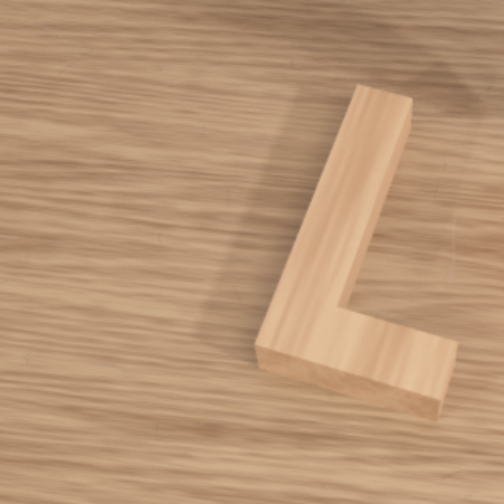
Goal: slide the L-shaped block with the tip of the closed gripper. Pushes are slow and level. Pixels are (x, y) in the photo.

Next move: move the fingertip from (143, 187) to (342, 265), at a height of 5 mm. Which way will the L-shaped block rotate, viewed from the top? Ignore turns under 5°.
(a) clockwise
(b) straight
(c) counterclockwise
b
